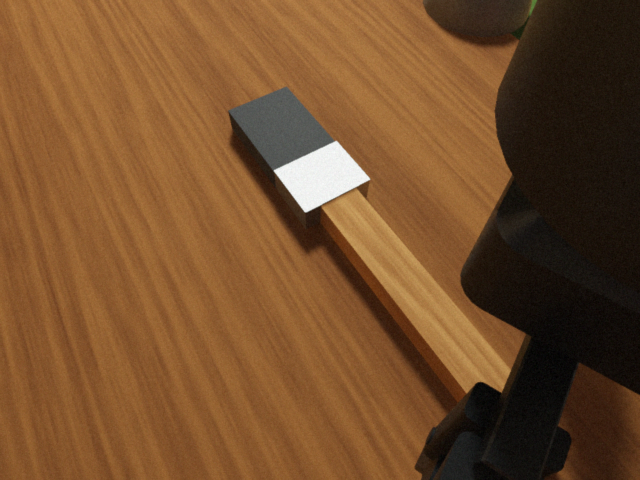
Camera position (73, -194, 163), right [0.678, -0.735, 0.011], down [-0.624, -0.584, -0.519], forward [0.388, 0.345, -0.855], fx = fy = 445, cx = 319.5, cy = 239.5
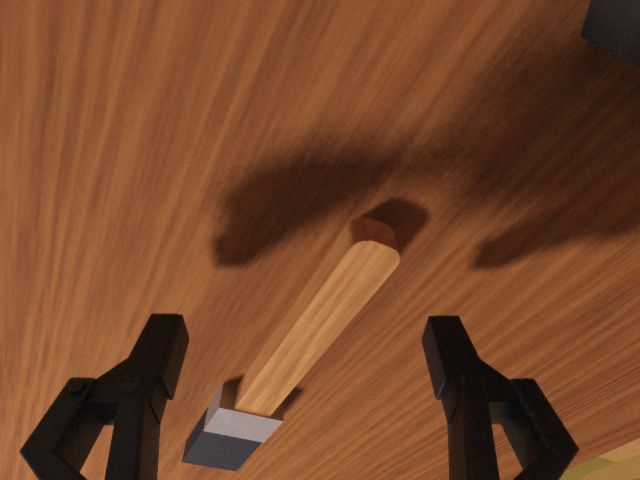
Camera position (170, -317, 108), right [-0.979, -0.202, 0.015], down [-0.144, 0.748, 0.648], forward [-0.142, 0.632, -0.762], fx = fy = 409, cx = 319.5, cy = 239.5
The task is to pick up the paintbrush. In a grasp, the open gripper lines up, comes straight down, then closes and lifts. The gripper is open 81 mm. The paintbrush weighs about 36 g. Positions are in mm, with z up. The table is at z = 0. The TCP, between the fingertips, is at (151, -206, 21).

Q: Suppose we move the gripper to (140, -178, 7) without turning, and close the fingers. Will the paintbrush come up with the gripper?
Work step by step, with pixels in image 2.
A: Open fingertips: (221, 344) and (417, 345)
Their height above the table: 7 mm
Way in: clear.
The fingers overlap it by 5 mm from their tips.
Width at the pads: 27 mm
Once gripped, the pads press on it head-on.
Weight: about 36 g
Center of mass: (261, 391), 42 mm horizontally from the middle of where it's gripped
The pads can hold that.
Answer: Yes.
